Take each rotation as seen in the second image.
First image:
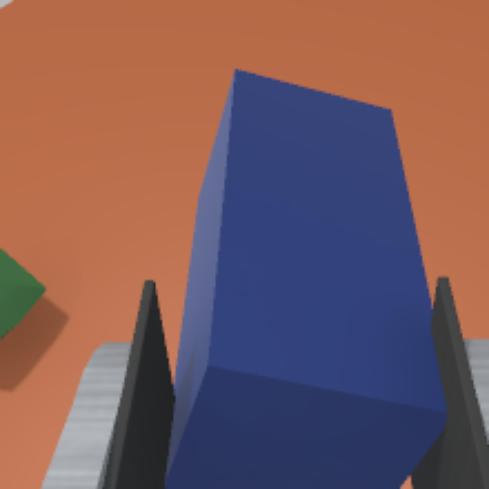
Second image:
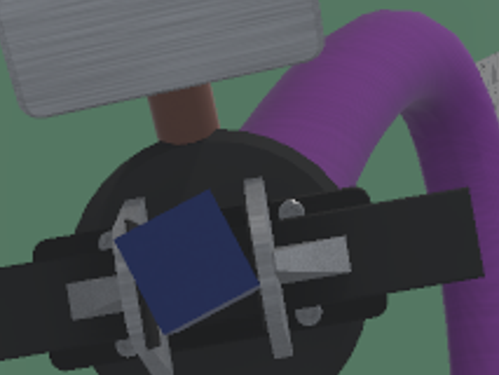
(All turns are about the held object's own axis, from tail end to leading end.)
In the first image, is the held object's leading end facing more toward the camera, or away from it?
away
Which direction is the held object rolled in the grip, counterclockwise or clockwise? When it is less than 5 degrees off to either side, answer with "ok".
counterclockwise
